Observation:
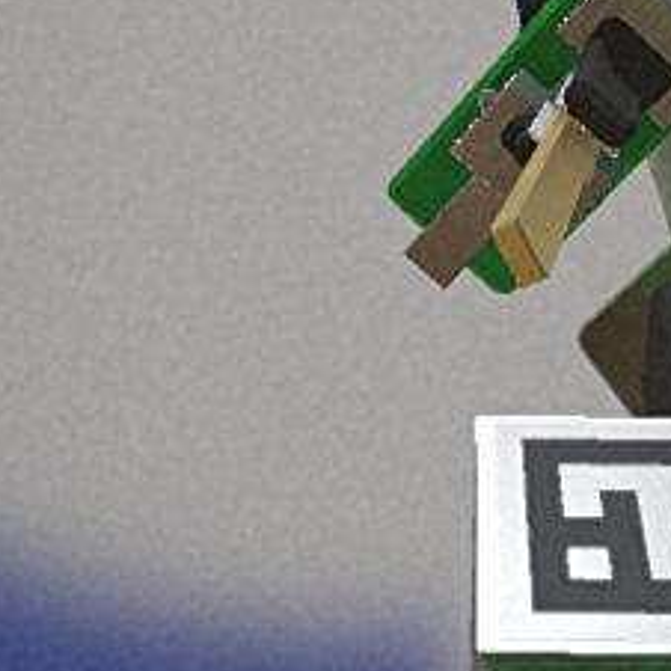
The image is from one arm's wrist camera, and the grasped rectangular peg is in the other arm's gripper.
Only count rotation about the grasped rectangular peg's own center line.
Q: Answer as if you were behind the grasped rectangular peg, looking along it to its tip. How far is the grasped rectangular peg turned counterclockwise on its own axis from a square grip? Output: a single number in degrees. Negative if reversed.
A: +20.6
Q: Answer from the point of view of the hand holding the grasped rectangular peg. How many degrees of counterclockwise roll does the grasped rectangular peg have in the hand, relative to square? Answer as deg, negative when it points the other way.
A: +20.6
